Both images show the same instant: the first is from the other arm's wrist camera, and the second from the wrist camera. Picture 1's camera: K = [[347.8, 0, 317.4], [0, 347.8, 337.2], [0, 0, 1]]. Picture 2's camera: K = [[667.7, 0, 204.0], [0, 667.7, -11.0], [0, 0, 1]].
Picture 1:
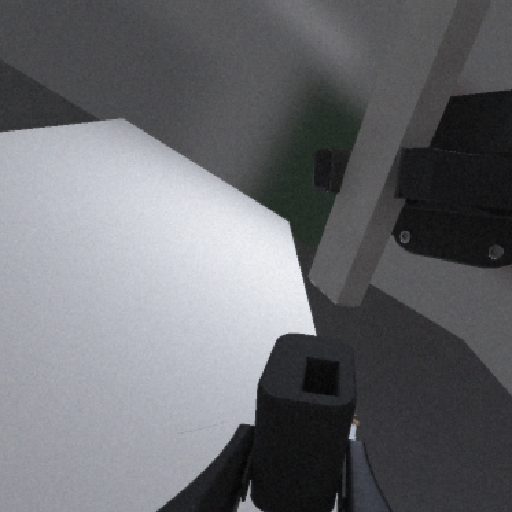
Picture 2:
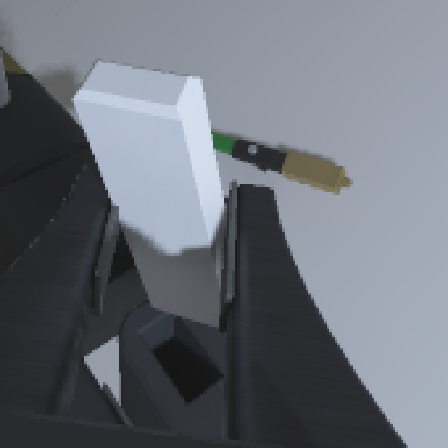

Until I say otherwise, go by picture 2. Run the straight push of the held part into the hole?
No. Tilt the held part's rear end 9.4° right and 7.9° farther from the camera, pivoting on its tip. Turn it 33.3° clockwise, as seen from its rear end. Move the held part 3.1 mm left and 2.7 mm farther from the camera. Then slide it straight in.
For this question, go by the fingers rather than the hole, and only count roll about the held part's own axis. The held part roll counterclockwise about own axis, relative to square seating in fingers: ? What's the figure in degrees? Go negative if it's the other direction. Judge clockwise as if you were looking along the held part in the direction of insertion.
-13.9
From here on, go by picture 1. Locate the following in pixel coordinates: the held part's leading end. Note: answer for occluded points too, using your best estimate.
(331, 294)
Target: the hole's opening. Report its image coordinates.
(321, 375)
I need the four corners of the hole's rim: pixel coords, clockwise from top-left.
(307, 357), (338, 362), (337, 395), (301, 390)
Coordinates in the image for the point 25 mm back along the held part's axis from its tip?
(365, 206)
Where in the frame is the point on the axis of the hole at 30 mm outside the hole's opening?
(336, 279)
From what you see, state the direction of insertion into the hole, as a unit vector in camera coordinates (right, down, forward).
[-0.13, 0.90, 0.42]
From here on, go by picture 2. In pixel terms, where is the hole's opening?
(180, 352)
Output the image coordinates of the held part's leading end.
(197, 303)
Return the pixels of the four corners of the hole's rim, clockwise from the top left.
(139, 332), (174, 308), (224, 373), (187, 402)
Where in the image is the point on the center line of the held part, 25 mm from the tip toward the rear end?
(180, 241)
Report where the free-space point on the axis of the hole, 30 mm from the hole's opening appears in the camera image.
(184, 274)
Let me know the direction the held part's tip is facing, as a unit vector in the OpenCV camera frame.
[0.12, 0.76, 0.64]
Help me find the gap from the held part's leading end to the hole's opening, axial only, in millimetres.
24.4
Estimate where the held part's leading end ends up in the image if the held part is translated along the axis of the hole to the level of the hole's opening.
(193, 365)
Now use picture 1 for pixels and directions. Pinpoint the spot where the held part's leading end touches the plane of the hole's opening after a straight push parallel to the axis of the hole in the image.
(320, 368)
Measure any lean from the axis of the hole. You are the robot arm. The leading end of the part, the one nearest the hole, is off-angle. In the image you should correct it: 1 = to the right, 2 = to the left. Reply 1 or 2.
1
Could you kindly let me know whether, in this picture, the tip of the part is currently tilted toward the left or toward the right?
The tip is tilted toward the left.
